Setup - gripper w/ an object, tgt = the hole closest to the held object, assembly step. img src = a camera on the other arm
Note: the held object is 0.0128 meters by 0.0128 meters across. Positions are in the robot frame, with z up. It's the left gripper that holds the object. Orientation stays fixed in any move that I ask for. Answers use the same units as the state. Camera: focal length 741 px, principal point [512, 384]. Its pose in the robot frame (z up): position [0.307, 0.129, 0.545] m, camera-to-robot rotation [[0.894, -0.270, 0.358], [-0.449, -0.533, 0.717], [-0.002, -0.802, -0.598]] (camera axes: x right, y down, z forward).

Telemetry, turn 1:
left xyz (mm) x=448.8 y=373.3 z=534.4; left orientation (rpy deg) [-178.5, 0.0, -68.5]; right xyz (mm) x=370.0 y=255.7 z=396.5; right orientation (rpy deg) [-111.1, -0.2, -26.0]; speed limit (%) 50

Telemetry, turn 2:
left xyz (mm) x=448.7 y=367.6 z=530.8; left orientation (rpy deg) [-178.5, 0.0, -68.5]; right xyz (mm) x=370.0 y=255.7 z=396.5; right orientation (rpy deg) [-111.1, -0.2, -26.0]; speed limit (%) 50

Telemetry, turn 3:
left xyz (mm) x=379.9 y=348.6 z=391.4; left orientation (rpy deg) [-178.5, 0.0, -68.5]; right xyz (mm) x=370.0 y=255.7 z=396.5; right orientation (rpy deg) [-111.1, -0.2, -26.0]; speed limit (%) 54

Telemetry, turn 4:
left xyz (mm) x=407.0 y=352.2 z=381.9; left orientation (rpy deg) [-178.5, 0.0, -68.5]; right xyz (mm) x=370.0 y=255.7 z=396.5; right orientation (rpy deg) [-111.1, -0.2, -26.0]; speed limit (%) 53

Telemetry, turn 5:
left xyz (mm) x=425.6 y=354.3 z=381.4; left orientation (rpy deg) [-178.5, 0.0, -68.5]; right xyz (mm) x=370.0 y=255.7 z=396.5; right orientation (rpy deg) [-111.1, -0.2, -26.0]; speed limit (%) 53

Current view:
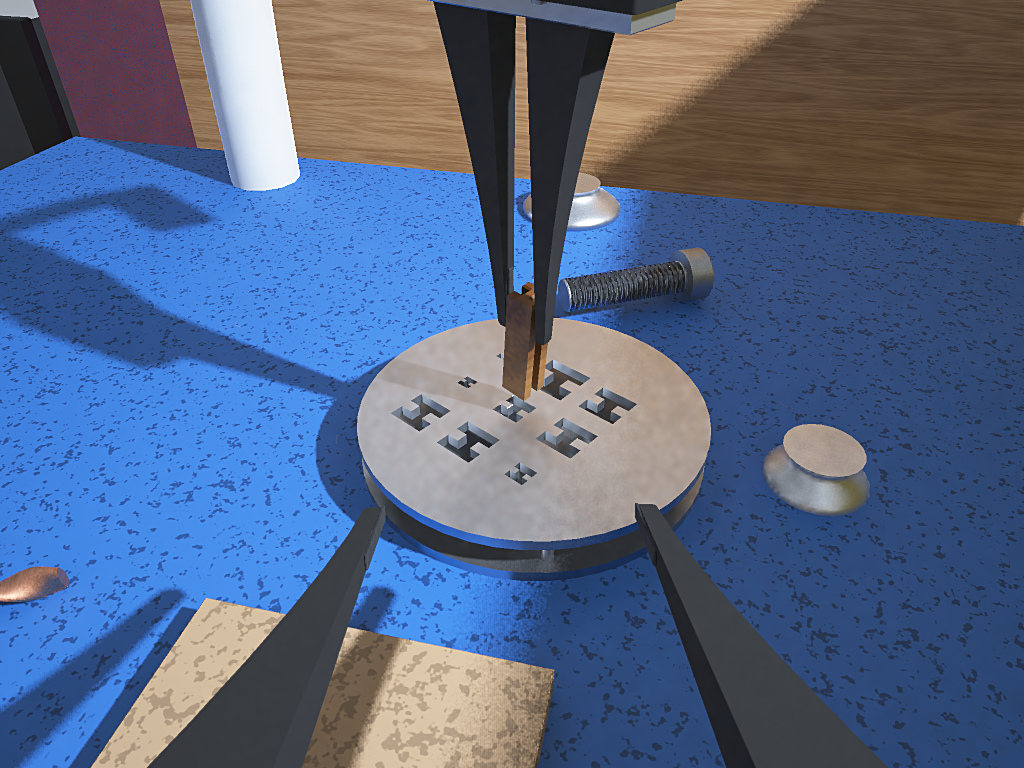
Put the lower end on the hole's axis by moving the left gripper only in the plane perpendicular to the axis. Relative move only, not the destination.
x=-3.5 y=0.6 z=0.0
